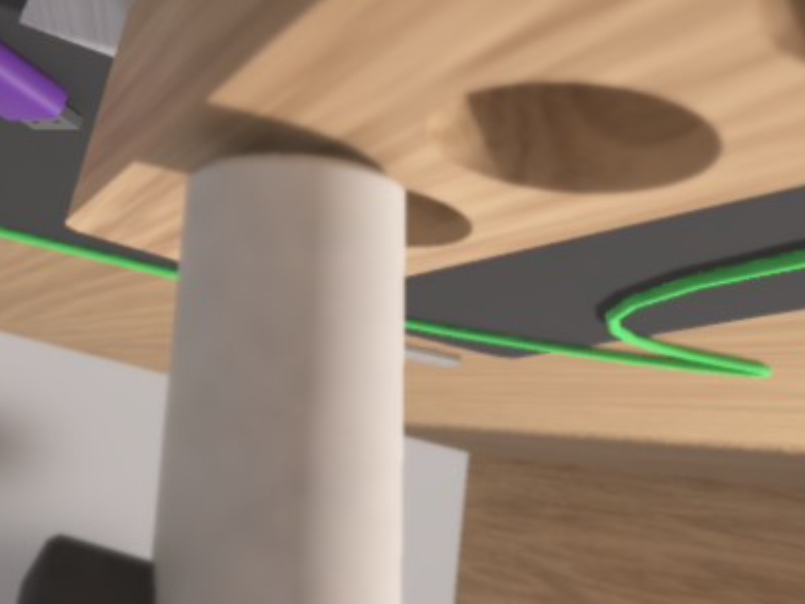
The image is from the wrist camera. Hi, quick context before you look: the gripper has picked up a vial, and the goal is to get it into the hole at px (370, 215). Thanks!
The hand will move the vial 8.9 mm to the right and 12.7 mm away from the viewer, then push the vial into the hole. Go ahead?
No. Swing the vial's rear end 7.5° to the left and 4.8° toward the viewer, pivoting on its leading end. Then make that move, and push it straight in.

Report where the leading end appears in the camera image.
x=295, y=181

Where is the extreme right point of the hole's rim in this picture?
x=470, y=234

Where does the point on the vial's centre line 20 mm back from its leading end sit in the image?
x=285, y=378

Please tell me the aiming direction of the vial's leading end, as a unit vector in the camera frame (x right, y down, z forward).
[0.06, -0.95, 0.32]

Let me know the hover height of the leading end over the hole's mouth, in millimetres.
1.7

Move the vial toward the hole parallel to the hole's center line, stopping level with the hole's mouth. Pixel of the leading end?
x=298, y=166
